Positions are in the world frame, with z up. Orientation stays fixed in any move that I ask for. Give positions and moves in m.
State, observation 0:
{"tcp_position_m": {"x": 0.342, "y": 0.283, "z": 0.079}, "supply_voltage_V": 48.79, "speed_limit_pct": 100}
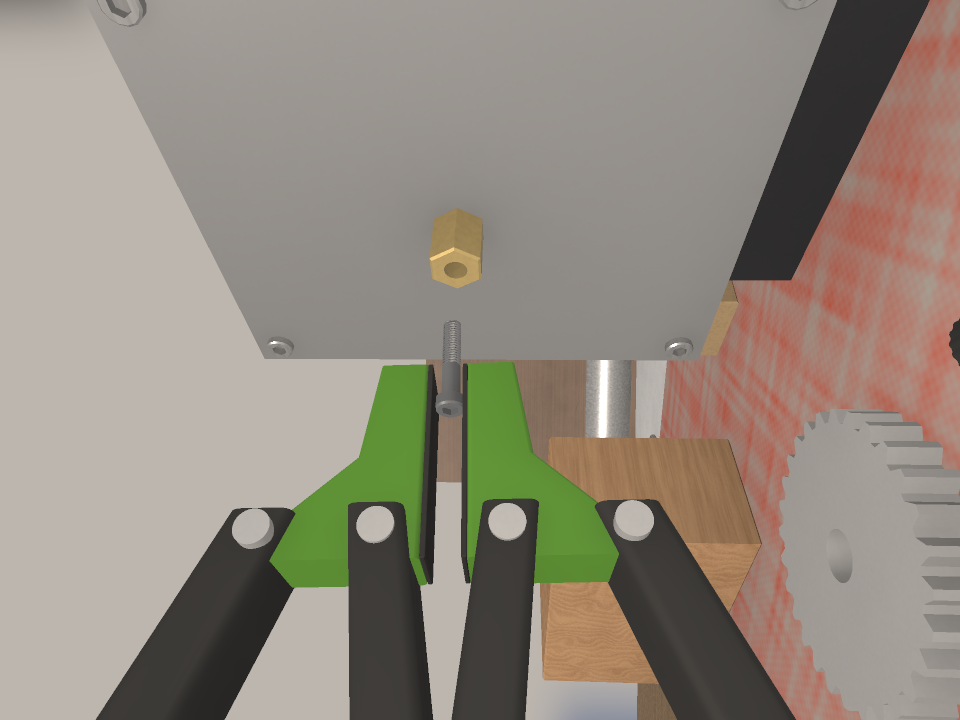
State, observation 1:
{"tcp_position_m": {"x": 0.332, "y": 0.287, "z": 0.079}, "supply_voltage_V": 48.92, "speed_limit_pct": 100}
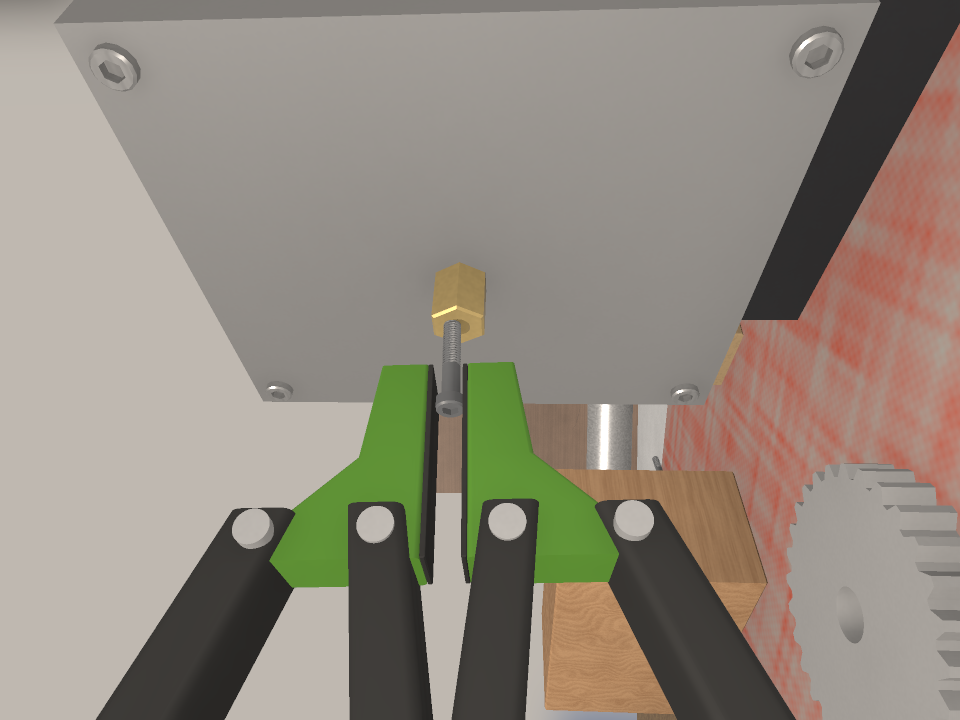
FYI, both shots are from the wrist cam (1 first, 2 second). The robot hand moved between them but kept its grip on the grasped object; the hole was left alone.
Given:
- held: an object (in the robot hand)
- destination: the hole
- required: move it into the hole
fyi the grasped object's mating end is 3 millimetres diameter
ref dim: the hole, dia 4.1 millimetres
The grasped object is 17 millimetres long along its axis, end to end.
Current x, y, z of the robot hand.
{"x": 0.332, "y": 0.287, "z": 0.079}
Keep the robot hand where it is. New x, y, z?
{"x": 0.332, "y": 0.287, "z": 0.079}
